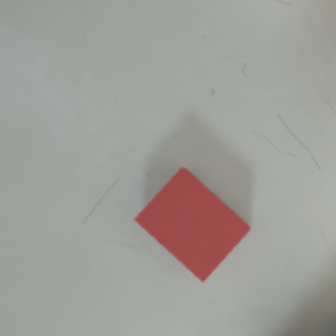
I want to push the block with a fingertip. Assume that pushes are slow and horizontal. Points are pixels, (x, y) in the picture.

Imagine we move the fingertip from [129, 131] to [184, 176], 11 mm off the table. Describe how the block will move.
It slides, and turns clockwise by about 15° (seen from above).

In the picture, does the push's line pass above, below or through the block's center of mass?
Above it

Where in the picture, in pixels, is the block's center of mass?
[194, 223]

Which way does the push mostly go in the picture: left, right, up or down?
right
